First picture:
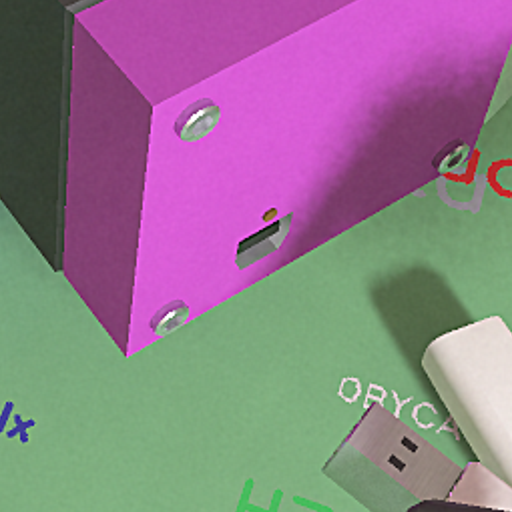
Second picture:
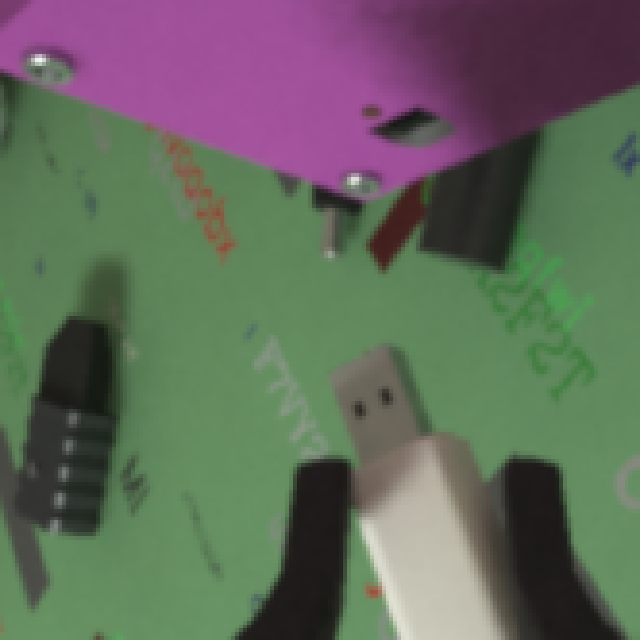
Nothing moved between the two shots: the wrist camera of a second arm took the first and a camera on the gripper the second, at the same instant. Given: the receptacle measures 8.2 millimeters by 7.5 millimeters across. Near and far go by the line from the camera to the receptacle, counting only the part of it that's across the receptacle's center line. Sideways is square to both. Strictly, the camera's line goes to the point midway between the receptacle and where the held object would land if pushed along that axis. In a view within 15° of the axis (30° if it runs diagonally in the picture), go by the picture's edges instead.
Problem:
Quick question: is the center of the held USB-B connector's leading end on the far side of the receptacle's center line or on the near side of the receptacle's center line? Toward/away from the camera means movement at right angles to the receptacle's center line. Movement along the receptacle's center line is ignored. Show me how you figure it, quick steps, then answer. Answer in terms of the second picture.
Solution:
The second picture: tip at [371, 363], receptacle at [415, 130]
The first picture: tip at [345, 438], receptacle at [262, 243]
Let g be the gap along the axis, d the offset away from the second picture's camera, and s the offset to the right in the second picture
s ≈ -5.0 mm
In the second picture it looks 25.1 mm out along the axis: 0.9 g + 0.43 d + 0.01 s = 25.1
In the first picture it looks -7.2 mm across the axis (right is positive): -0.96 d + 0.29 s = -7.2
Solving: g = 25.1 mm, d = 6.0 mm
Answer: far side

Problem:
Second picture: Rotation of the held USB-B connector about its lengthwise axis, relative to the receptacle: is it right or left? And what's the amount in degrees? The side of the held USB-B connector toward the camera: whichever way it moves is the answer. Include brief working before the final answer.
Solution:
Across its tip, its midline runs from [342, 378] to [400, 347]
Matched to the receptacle, that would run from [350, 379] to [392, 346]
So it's rolled about 21° right
Answer: right, 21°

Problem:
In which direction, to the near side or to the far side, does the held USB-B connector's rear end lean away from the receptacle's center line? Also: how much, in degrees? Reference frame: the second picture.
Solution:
near side, 7°

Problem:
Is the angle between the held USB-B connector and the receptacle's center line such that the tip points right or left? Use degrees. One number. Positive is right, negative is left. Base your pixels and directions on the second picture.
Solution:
-19

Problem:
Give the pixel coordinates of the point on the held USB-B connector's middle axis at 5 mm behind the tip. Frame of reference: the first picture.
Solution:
[382, 467]

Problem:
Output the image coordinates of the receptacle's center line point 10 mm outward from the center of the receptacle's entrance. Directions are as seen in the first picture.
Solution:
[315, 304]

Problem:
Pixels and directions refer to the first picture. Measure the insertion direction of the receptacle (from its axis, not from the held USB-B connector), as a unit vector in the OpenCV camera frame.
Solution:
[-0.53, -0.64, 0.56]

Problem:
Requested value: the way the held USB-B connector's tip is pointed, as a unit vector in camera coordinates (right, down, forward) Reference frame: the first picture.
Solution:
[-0.76, -0.58, 0.29]

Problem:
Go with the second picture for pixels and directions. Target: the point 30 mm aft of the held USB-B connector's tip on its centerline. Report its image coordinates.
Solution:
[460, 607]

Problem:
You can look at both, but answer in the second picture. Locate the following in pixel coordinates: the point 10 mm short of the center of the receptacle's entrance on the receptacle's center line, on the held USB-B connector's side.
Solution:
[415, 217]

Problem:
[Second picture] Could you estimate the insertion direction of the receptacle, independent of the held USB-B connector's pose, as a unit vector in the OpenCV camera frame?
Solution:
[0.00, -1.00, 0.08]

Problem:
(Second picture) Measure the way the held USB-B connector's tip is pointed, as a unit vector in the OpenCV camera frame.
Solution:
[-0.34, -0.92, 0.18]

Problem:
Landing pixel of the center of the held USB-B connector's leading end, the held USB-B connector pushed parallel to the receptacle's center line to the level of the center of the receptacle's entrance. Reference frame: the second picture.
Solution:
[372, 152]

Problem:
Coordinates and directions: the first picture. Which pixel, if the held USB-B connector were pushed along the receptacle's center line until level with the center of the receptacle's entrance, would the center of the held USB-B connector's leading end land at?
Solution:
[210, 274]
